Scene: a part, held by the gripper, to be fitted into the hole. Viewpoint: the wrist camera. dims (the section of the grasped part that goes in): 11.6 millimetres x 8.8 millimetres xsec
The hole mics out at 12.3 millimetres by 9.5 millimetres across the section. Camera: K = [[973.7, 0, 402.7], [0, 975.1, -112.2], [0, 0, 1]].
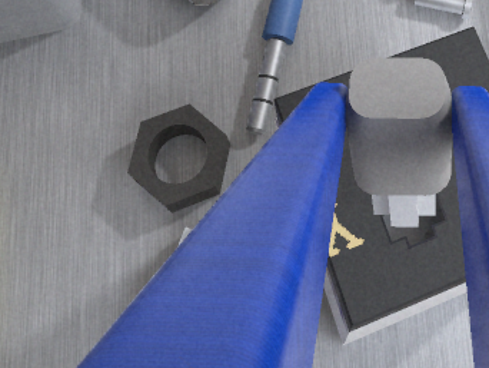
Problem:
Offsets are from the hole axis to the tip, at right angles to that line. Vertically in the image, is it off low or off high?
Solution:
Low

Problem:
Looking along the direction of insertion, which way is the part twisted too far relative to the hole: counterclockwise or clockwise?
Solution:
clockwise

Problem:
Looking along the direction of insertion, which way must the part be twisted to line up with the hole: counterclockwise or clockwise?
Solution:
counterclockwise

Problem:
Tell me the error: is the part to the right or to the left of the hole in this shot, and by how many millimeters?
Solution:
To the left, 3.3 millimeters

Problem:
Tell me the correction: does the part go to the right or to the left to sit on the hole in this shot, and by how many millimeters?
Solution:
To the right, 3.3 millimeters

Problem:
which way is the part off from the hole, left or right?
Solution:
left

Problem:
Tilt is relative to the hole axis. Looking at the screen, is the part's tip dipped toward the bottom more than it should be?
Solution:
Yes

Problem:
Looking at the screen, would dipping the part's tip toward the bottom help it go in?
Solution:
No

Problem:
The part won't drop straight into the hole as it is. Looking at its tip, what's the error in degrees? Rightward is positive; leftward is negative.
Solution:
+6°

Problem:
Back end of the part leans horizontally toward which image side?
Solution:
Left
